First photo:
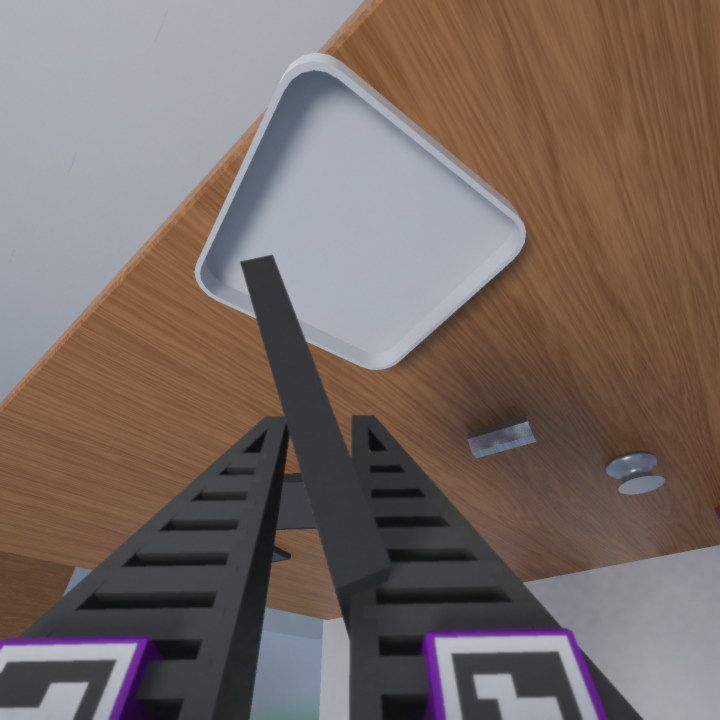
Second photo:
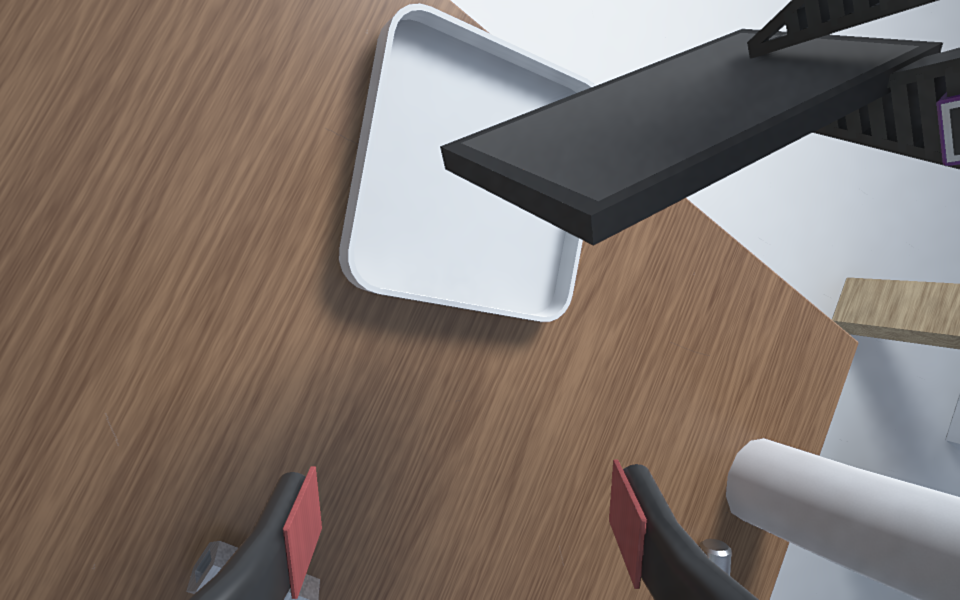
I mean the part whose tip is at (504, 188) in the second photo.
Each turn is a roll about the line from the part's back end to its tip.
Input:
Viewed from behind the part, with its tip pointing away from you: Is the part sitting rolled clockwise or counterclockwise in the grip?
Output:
counterclockwise
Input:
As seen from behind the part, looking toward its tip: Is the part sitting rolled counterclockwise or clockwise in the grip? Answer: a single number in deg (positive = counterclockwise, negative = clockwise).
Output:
20
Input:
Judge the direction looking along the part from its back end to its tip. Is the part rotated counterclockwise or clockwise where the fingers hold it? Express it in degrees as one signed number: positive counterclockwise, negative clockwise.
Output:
20
